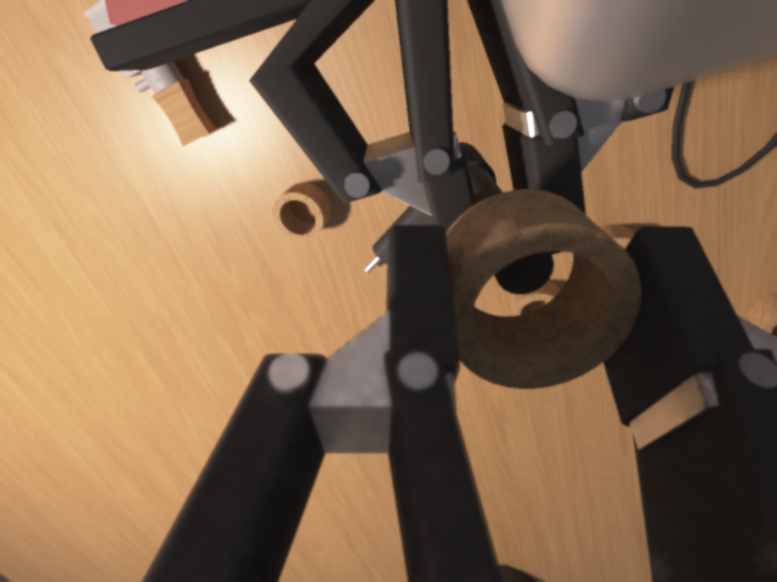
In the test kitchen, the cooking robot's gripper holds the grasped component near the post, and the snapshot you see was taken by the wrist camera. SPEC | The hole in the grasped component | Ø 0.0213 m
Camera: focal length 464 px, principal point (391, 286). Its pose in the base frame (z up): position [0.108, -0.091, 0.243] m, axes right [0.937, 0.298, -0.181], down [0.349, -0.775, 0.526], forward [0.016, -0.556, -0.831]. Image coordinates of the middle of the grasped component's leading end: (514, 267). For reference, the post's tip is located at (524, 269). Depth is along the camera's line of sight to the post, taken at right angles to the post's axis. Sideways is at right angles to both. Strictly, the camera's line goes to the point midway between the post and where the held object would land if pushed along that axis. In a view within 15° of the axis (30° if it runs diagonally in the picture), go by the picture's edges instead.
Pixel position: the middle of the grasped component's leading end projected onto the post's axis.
(529, 277)

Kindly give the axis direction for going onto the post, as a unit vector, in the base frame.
[-0.17, -0.12, -0.98]

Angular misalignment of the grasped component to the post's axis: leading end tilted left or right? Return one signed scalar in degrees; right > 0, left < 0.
0

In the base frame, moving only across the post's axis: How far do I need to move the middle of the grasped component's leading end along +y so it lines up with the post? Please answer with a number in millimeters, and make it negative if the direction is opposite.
-1.1

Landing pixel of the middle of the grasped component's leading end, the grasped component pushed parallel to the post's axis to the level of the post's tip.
(510, 259)

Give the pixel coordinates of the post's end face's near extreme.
(511, 246)

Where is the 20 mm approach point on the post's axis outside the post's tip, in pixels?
(559, 326)

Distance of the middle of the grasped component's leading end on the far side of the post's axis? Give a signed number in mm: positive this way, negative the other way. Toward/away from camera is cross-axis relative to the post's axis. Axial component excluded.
-3.5

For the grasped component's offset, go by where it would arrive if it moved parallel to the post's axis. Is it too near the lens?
Yes

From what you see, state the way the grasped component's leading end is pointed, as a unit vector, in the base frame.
[-0.17, -0.12, -0.98]

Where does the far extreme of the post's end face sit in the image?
(536, 290)

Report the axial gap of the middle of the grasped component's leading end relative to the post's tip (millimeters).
3.4

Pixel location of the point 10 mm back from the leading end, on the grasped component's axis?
(530, 293)

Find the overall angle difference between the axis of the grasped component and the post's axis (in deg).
0
